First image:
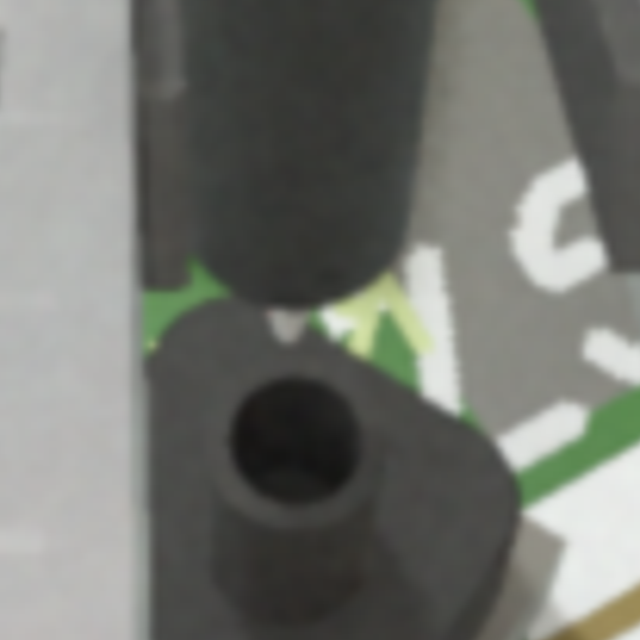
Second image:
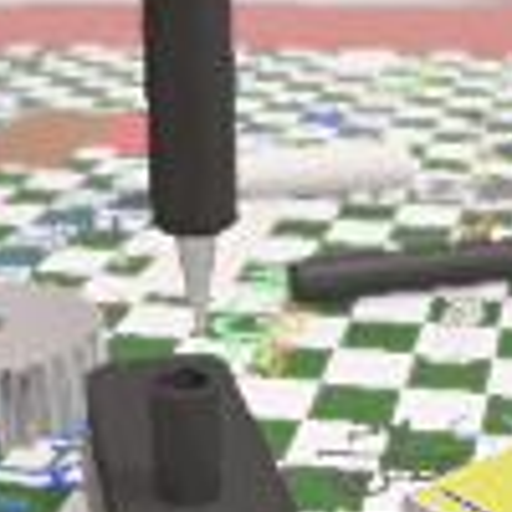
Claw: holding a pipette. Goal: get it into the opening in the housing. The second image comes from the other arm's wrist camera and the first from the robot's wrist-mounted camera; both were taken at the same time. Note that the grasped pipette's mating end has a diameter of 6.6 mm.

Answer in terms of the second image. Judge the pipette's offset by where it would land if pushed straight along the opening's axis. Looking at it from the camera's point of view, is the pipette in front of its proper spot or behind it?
front
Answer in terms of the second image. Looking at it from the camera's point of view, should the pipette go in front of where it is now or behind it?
behind
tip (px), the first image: [288, 329]
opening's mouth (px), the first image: [295, 440]
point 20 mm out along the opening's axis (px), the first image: [306, 301]
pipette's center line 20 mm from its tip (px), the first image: [296, 173]
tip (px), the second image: [200, 332]
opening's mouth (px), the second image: [183, 380]
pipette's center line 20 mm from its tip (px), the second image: [194, 194]
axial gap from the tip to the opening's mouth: 8.1 mm
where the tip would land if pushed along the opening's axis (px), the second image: [203, 385]
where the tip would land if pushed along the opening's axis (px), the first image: [284, 384]
